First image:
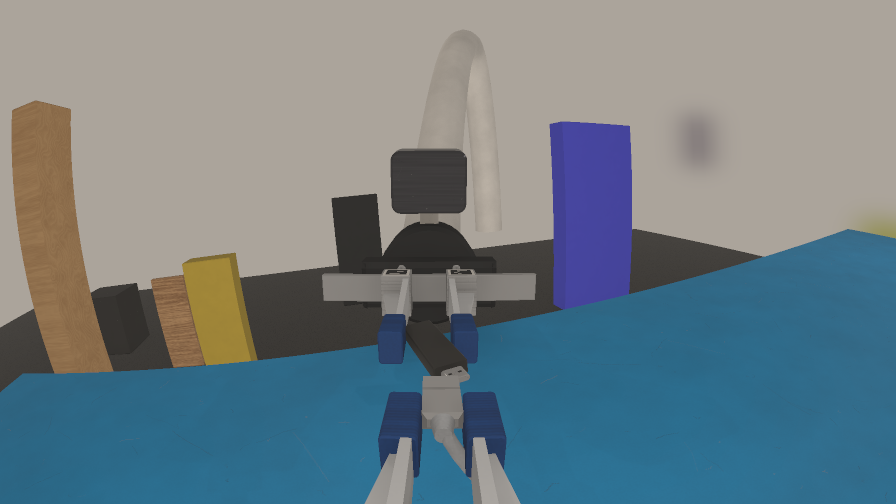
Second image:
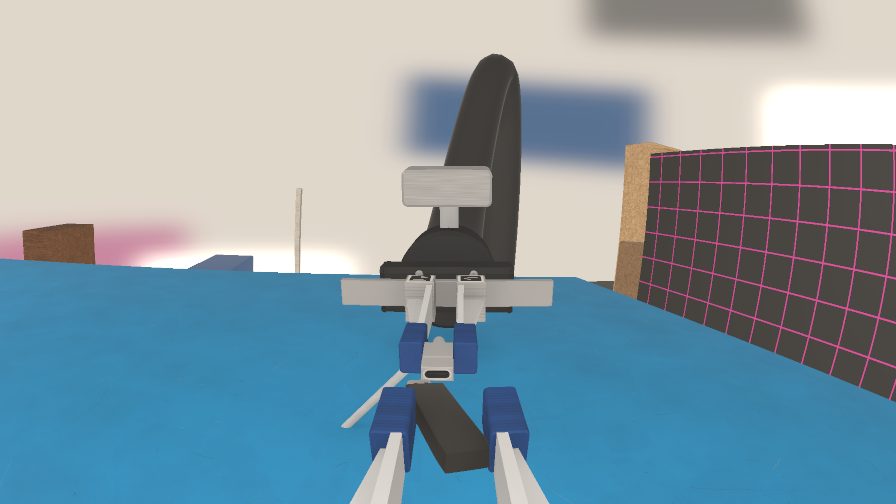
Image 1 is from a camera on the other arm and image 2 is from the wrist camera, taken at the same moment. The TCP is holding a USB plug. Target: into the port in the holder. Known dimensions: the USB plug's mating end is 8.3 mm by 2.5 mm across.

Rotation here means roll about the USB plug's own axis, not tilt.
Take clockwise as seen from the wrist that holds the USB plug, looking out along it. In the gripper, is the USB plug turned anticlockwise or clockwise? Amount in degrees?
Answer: clockwise, 6°
